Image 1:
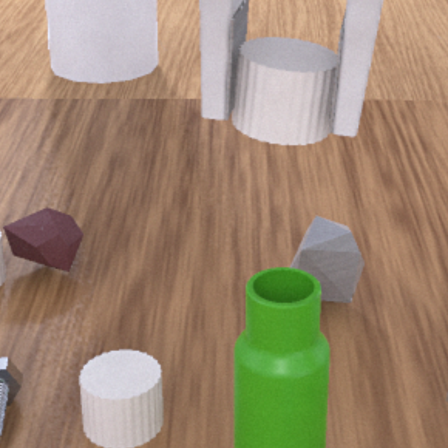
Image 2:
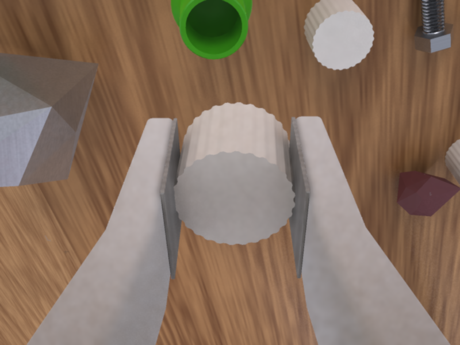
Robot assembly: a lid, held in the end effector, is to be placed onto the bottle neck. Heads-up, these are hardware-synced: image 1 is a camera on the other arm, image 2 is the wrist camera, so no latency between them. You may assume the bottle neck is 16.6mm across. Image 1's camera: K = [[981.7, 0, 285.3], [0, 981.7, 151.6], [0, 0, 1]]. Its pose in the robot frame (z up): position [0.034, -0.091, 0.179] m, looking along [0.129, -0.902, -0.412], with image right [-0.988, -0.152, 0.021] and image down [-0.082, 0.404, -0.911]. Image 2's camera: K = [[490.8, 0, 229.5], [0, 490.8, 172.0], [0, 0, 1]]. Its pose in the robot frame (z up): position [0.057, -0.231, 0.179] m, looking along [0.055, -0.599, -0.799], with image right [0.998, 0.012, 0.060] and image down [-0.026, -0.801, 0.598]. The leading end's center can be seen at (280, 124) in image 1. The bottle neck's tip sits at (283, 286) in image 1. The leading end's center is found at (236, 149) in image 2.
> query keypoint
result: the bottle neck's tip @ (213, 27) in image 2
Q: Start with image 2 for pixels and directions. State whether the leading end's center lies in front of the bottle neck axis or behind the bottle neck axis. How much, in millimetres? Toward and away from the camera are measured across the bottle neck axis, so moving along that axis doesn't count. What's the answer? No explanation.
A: behind, 13 mm
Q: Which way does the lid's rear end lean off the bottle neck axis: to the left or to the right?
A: left
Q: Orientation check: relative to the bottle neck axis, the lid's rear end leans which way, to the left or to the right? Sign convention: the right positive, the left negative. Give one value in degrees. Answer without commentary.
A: -6
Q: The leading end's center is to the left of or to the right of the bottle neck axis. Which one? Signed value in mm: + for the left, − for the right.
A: -2
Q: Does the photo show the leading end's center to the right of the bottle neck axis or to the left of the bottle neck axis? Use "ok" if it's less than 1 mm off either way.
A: right
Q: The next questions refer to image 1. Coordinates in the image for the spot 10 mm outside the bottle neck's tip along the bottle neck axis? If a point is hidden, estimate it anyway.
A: (284, 246)
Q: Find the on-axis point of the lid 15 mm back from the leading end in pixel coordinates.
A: (289, 59)
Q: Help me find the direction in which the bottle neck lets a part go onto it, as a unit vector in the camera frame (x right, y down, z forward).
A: [-0.02, 0.91, 0.41]
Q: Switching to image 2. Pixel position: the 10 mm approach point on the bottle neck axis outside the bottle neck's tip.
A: (215, 43)
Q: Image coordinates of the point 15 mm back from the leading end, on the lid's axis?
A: (233, 196)
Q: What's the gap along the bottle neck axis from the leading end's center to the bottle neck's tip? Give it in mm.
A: 33 mm
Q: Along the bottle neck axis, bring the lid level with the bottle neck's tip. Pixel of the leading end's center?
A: (227, 77)
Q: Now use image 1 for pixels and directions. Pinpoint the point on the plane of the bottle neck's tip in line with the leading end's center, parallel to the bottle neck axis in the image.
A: (278, 254)
